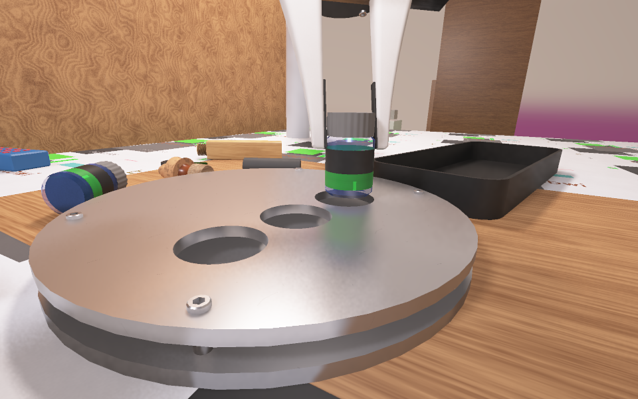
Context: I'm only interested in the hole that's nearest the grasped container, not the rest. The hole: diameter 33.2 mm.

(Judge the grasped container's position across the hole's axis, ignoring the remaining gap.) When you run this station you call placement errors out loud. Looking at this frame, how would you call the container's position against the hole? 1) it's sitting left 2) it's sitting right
2
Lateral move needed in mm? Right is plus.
-2.1 mm
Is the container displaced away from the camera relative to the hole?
Yes
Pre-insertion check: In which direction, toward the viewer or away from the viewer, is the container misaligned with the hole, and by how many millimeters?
Away from the viewer, 3.4 mm
